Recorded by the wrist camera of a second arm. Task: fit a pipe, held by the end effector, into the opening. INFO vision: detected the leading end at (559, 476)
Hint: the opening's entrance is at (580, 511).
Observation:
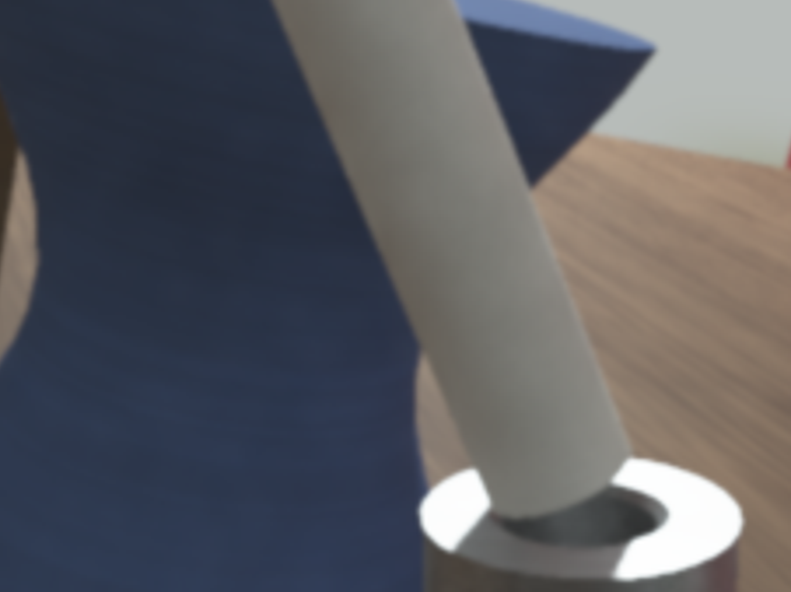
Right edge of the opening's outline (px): (659, 512)
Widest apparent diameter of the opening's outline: 157 px
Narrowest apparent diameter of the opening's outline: 60 px
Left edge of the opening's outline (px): (501, 509)
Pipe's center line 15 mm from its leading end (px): (468, 254)
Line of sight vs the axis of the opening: 67.9 degrees
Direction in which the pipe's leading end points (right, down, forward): [0.36, 0.89, 0.26]
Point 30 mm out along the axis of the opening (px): (586, 6)
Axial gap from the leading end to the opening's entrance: 1.9 mm
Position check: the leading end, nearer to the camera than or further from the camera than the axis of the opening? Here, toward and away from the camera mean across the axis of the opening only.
Further
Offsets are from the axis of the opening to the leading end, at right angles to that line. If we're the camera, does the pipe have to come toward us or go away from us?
toward us
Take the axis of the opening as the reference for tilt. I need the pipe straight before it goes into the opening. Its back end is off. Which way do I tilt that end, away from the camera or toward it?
Away from the camera.
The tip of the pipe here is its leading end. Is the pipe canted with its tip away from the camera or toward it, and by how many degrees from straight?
Tip away from the camera, 3.8°
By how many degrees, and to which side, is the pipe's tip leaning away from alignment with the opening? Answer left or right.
21.2 degrees, right
